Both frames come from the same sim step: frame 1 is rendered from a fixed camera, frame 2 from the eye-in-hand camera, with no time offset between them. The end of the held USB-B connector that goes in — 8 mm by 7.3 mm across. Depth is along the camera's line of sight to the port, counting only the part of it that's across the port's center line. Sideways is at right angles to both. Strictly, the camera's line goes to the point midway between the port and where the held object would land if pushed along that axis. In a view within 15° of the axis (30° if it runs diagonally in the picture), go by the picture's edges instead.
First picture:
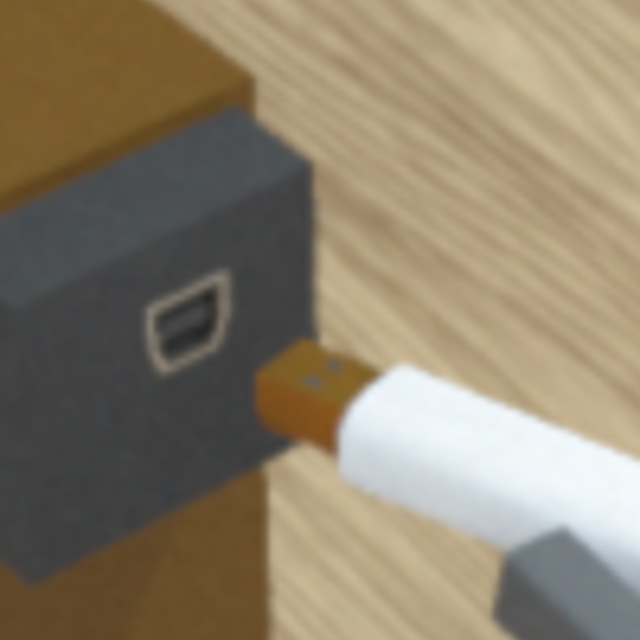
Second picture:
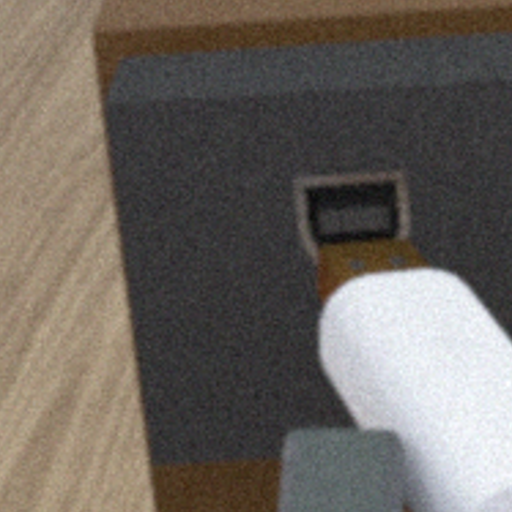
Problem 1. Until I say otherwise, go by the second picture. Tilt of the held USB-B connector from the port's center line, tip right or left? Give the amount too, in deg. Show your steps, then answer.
Tip at (362, 280)
30 mm back along its center line: (454, 413)
If it were straight, that would be at (348, 432)
The difference has a component of 103.8 px right
At about 13.01 px/mm, that's 103.8 / 13.01 = 8.0 mm
Its back end leans asin(8.0 / 30) = 15° that way, so its tip points left
Answer: left, 15 degrees
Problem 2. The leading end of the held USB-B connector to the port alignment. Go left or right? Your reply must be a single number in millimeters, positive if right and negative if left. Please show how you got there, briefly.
Tip at (362, 280), port at (353, 223)
Gap along the axis ≈ 13.6 mm
Pushed straight in, it lands at (367, 223)
Its miss has a component of 13.9 px right
Scale that way ≈ 10.96 px/mm
Offset = 13.9 / 10.96 = 1.3 mm
Answer: -1.3
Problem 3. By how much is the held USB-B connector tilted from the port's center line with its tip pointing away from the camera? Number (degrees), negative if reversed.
4
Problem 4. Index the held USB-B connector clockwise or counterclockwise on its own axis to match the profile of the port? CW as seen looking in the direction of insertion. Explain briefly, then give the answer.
Across its tip, its midline runs from (317, 285) to (407, 276)
Matched to the port, that would run from (317, 288) to (406, 273)
So it's rolled about 4° clockwise
Answer: counterclockwise
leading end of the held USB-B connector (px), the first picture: (278, 383)
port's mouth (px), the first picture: (188, 325)
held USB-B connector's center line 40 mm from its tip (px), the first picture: (603, 519)
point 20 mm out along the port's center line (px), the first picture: (307, 419)
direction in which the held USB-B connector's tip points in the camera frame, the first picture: [-0.86, -0.30, 0.42]
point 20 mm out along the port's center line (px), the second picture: (344, 310)
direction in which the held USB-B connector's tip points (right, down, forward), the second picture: [-0.26, -0.39, 0.88]
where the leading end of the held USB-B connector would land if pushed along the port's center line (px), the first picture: (198, 321)
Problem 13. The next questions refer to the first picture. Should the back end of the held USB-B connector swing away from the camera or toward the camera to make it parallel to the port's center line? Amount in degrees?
toward, 9 degrees
